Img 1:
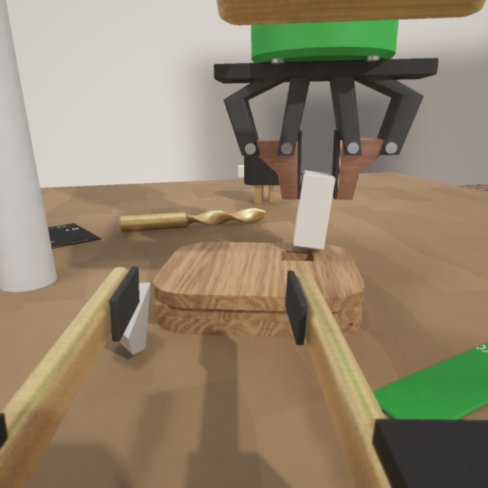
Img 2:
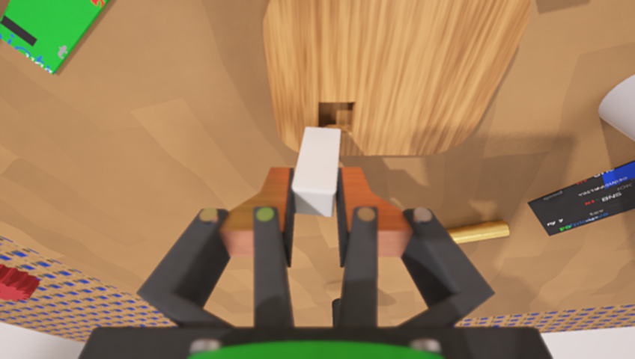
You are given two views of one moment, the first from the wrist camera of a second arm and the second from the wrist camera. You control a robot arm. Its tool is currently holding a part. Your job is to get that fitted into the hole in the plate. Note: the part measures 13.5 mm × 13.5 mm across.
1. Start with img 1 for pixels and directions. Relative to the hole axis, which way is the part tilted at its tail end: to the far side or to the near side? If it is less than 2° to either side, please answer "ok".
ok
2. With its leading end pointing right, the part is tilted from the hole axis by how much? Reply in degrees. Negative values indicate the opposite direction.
-6
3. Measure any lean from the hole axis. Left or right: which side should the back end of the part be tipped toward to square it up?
Left
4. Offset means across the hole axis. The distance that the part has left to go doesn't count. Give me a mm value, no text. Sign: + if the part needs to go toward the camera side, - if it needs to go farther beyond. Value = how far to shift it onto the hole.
9
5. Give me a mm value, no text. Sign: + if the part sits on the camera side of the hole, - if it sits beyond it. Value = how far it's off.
-9
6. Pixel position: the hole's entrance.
(297, 255)
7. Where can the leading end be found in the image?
(307, 244)
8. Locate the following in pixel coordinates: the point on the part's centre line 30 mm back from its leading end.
(317, 180)
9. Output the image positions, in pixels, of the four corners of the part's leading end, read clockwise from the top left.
(294, 239), (319, 242), (321, 250), (295, 246)
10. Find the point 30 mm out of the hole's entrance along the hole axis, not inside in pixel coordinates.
(298, 188)
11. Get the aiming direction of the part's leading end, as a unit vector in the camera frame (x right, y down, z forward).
[-0.10, 0.95, 0.29]
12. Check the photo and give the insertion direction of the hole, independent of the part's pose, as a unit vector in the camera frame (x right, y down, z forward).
[0.01, 0.96, 0.29]
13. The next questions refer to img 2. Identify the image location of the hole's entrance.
(336, 118)
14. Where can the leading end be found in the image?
(322, 140)
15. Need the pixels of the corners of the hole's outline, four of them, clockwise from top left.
(318, 102), (355, 101), (352, 132), (318, 132)
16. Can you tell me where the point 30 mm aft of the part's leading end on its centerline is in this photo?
(314, 197)
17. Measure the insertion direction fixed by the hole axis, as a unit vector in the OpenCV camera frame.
[0.00, -0.72, 0.69]
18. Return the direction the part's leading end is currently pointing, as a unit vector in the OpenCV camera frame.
[0.11, -0.73, 0.68]
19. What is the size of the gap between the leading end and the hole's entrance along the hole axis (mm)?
2 mm
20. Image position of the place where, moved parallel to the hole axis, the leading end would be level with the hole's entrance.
(322, 137)
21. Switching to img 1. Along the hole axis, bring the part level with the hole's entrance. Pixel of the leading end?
(307, 249)
